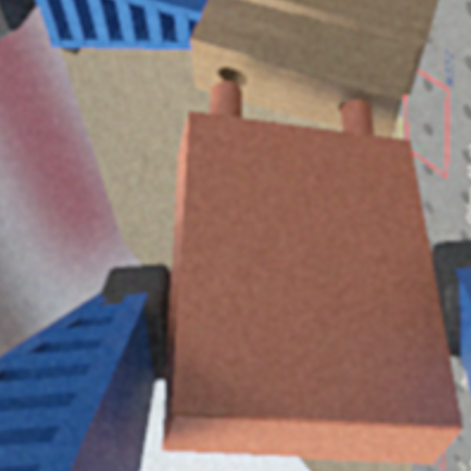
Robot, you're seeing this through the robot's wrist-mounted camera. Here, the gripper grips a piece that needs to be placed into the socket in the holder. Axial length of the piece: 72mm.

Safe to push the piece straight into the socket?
No. Tilt the piece's rear end 17° left and 17° away from the camera, pivoting on its tip. Twist it 9° counterclockwise, as seen from its rear end. Shift the piece 6.1 mm away from the camera. Then push it straight in.
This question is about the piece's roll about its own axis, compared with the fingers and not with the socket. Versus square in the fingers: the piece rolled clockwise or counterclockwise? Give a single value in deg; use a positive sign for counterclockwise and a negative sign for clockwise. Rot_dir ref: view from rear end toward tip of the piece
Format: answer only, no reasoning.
-17
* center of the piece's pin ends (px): [292, 99]
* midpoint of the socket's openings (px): [293, 94]
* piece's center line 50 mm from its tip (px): [304, 312]
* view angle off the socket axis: 59°
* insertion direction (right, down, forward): [0.28, -0.82, 0.50]
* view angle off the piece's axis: 45°
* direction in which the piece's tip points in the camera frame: [-0.06, -0.73, 0.68]
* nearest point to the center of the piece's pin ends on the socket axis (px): [286, 113]
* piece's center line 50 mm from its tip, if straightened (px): [208, 327]
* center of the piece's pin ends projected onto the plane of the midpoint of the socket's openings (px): [299, 80]
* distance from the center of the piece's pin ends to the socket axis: 6.1 mm
